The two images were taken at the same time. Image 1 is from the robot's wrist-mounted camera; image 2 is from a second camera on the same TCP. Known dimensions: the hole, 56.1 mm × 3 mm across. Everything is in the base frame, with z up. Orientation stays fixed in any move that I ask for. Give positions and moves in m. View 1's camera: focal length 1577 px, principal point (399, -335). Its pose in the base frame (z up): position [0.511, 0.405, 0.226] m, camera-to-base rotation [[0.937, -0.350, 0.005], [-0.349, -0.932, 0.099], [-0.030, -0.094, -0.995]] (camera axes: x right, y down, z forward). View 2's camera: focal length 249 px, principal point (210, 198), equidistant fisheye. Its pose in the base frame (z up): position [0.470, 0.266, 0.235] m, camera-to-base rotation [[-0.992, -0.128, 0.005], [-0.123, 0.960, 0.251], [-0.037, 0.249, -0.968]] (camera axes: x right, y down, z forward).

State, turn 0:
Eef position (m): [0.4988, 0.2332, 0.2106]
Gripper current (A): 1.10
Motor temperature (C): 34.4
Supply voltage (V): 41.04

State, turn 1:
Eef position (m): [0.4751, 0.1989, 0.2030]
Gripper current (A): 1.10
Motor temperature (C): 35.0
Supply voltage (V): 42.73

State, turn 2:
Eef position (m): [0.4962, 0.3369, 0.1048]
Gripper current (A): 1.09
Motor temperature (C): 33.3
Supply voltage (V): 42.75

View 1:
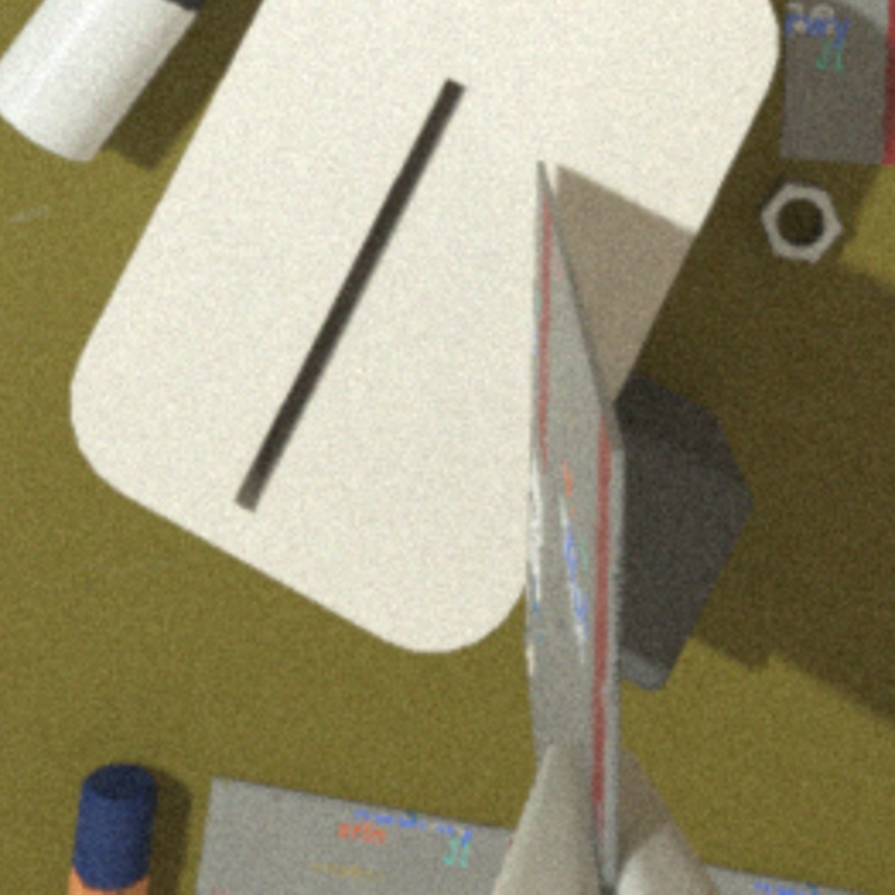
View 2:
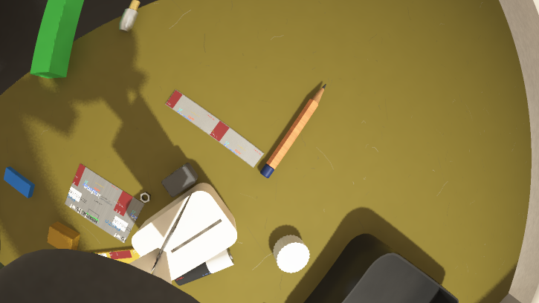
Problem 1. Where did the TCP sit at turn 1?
[0.4751, 0.1989, 0.2030]

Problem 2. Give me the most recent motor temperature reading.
33.3 C
